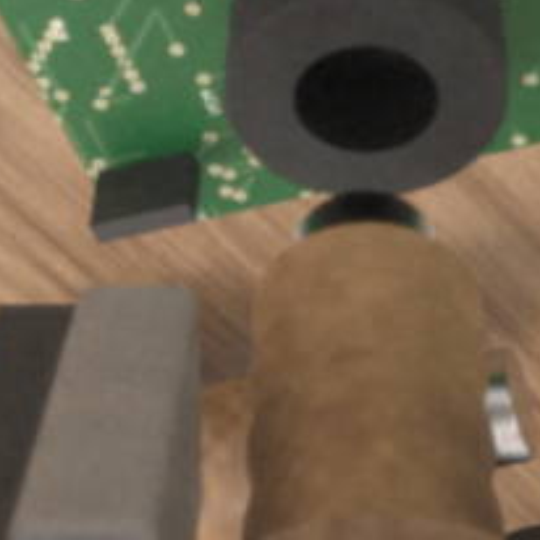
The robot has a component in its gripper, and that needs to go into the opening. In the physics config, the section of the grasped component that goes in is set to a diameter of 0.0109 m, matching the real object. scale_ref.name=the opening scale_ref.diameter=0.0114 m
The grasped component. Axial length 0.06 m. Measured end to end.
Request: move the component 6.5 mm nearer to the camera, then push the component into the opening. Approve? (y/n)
No. Tilt the component's rear end 7 degrees further from the camera, pivoting on its leading end. Then make that move, and push it straight in.
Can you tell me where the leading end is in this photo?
(364, 244)
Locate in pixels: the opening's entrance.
(366, 100)
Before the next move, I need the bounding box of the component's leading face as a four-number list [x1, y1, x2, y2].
[296, 190, 432, 296]
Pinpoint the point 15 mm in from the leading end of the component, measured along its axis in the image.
(368, 383)
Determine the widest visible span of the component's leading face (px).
136
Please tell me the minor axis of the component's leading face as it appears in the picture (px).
105
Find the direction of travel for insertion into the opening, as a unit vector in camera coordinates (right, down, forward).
[0.00, -0.61, 0.79]
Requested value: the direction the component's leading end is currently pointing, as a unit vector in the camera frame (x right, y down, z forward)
[-0.02, -0.50, 0.86]
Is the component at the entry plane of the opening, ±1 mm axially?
No
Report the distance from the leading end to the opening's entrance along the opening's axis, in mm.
9.0
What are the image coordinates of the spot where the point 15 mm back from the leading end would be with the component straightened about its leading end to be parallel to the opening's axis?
(363, 402)
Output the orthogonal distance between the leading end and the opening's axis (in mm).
6.5
